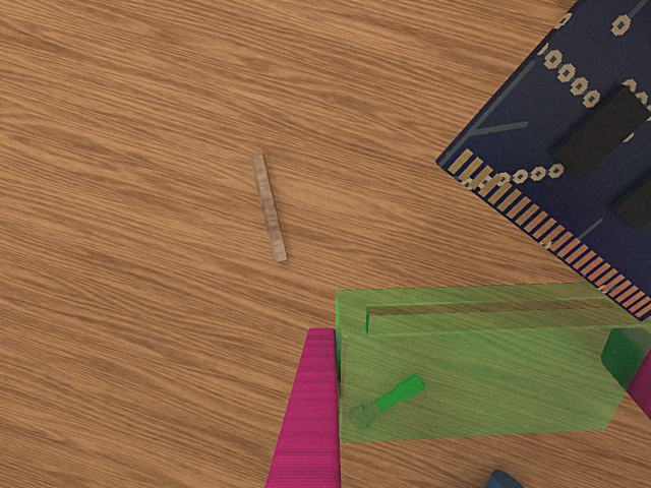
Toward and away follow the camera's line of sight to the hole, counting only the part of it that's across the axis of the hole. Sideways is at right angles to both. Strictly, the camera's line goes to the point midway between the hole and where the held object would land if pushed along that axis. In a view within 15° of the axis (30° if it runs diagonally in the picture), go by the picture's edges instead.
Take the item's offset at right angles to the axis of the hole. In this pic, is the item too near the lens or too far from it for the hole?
Too near
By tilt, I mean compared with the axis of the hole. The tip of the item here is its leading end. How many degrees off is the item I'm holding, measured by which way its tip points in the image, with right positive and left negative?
-30°
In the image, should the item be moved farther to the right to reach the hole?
No
